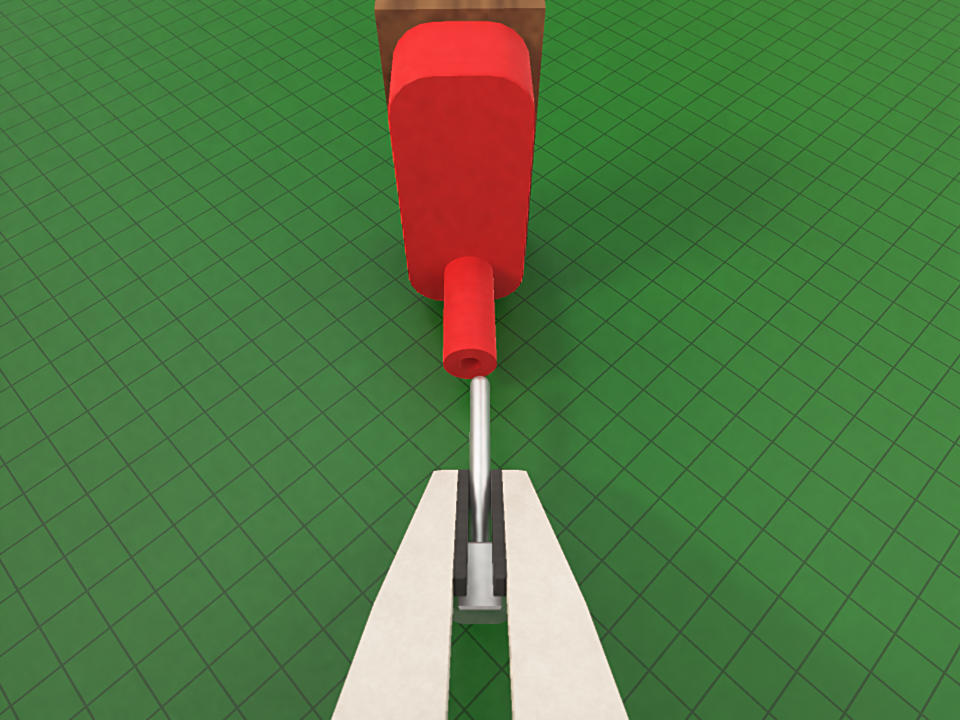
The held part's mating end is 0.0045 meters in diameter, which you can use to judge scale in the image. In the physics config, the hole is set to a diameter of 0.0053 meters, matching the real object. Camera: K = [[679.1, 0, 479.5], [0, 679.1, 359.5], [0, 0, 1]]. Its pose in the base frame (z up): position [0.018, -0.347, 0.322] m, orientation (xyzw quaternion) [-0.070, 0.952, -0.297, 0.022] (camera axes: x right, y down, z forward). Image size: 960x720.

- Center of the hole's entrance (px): [469, 364]
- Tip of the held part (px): [479, 377]
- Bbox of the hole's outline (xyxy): [458, 357, 481, 370]
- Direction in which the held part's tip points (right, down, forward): [0.00, -0.85, 0.53]
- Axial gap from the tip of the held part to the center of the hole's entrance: 5.6 mm
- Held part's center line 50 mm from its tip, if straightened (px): [485, 600]
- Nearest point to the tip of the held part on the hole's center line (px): [470, 384]
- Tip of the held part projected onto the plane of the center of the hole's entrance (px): [479, 357]

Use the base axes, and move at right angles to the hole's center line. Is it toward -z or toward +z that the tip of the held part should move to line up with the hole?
-z

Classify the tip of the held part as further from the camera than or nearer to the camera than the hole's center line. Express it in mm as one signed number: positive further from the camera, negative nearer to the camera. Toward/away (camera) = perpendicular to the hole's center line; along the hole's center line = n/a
-2.8

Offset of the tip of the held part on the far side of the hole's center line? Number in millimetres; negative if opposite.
-2.8

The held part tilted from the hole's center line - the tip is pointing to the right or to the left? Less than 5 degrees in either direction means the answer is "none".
none

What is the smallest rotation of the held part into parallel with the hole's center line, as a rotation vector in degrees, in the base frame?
[2, 0, 1]

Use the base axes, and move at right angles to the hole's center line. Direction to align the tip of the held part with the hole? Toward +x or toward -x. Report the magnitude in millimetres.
+x, 2.2 mm

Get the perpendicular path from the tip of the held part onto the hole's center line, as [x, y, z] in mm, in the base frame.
[2.2, 0.4, -2.8]

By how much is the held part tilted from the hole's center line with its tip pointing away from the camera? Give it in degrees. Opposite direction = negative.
-2
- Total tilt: 3 degrees
